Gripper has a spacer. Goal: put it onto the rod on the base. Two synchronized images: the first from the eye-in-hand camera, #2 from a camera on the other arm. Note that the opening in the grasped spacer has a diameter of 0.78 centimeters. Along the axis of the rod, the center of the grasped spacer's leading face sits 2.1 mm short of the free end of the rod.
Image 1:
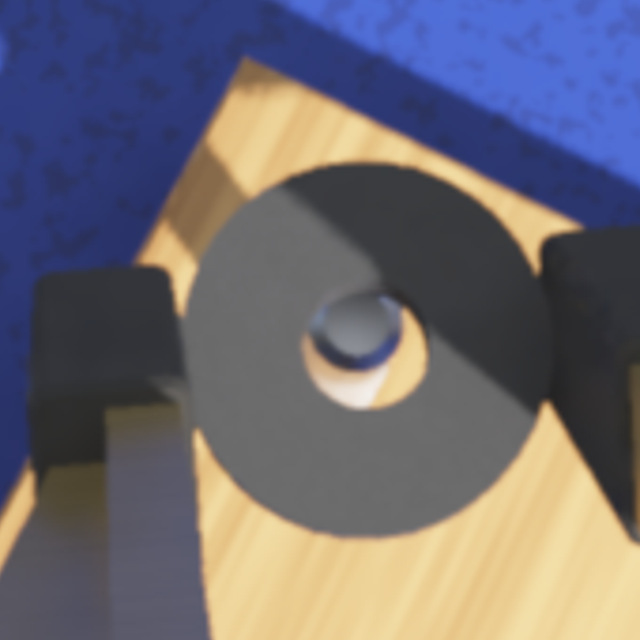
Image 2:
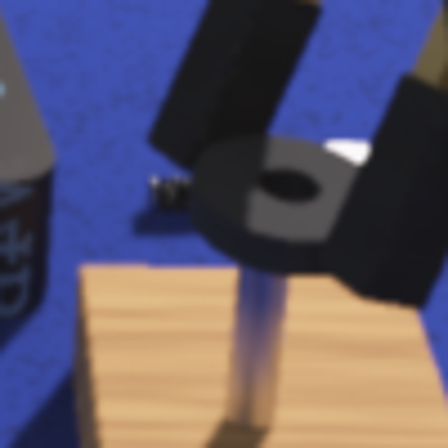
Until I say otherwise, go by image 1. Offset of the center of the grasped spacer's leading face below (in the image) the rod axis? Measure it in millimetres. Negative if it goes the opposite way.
2.5
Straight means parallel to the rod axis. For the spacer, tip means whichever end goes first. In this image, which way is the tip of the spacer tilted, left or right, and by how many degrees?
Right, 2.4 degrees
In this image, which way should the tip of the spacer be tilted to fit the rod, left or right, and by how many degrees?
Left, 2.4 degrees
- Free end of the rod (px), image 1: (357, 321)
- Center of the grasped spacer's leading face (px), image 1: (363, 355)
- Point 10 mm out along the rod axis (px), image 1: (369, 293)
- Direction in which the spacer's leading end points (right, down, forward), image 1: [0.00, 0.30, 0.95]
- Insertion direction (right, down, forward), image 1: [-0.04, 0.33, 0.94]
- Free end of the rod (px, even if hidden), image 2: (266, 244)
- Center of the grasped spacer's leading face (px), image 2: (283, 224)
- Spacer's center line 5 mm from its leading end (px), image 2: (289, 188)
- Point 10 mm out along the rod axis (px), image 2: (273, 171)
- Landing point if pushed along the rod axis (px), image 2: (282, 239)
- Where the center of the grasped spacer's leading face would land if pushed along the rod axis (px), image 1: (360, 360)
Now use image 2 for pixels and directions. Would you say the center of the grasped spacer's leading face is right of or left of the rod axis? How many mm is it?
Right, 1.8 mm
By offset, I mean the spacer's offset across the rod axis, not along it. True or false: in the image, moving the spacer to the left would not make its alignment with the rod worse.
True
